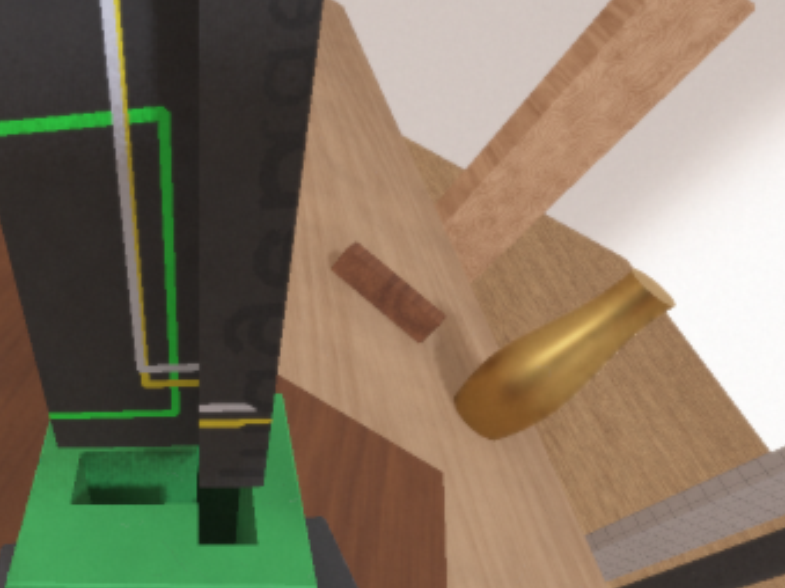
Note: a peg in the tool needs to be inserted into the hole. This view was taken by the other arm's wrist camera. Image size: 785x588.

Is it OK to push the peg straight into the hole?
Yes. It's lined up and straight, so push it straight in.
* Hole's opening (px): [161, 476]
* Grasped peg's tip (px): [157, 419]
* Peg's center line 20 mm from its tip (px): [146, 265]
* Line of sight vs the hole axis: 46 deg
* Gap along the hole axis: 10 mm
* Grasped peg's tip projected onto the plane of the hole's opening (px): [161, 475]
